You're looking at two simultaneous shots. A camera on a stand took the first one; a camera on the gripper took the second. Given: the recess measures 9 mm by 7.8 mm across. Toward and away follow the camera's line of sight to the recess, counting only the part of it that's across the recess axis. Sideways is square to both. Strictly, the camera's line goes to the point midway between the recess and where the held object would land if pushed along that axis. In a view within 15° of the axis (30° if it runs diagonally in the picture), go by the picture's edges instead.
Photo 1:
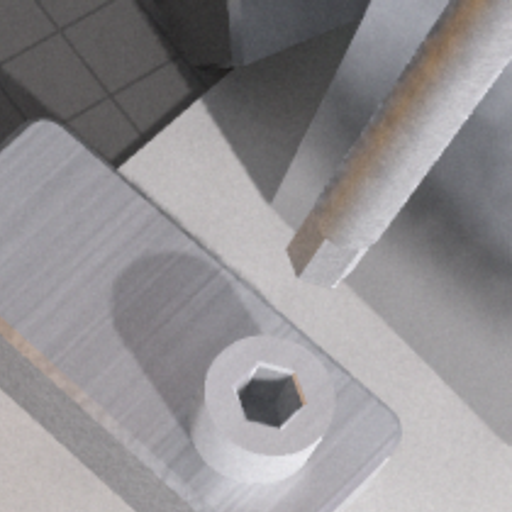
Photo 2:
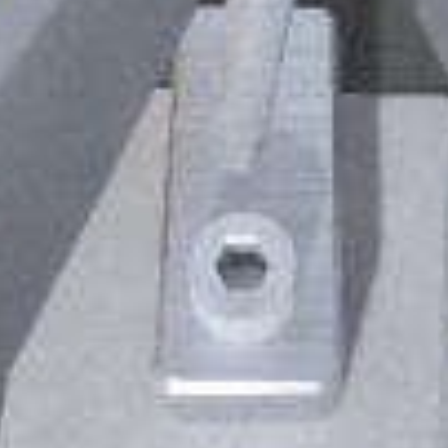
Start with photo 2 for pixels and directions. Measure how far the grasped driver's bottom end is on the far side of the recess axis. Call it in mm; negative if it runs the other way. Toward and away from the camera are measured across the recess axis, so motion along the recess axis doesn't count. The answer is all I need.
+3
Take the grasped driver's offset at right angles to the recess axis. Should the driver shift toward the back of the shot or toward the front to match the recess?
Toward the front
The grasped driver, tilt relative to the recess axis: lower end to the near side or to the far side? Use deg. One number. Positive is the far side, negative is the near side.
+3
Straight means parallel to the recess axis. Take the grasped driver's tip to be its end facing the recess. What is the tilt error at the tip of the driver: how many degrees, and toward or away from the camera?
3° away from the camera
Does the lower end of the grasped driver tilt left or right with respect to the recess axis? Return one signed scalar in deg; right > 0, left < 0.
-6
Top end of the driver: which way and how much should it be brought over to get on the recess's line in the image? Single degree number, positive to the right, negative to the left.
-6°
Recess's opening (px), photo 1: (269, 395)
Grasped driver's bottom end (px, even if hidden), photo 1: (317, 261)
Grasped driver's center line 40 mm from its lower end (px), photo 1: (452, 68)
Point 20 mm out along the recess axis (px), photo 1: (308, 329)
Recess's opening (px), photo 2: (242, 265)
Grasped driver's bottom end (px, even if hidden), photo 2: (235, 148)
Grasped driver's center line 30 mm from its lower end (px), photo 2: (251, 51)
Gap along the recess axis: 34 mm
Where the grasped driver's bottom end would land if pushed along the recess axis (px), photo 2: (242, 245)
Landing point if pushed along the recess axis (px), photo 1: (251, 379)
